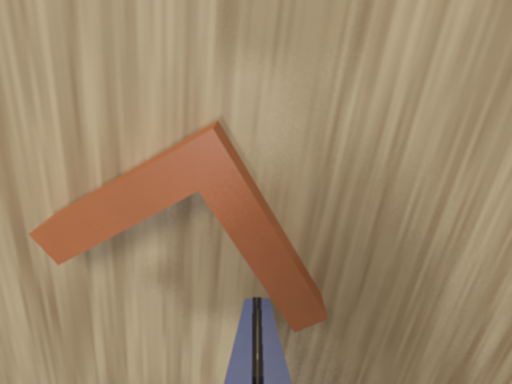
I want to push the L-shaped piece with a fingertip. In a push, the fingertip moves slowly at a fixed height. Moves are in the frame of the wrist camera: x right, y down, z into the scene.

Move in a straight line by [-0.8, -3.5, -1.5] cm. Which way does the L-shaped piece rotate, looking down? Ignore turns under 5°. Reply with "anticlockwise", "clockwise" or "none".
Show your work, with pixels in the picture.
The push goes from [256, 305] to [235, 223].
In the picture, it goes mostly up.
The center of mass is at [203, 222].
The push's line passes right of the center of mass.
Pushing up, right of the center of mass, turns it counterclockwise.
Answer: anticlockwise
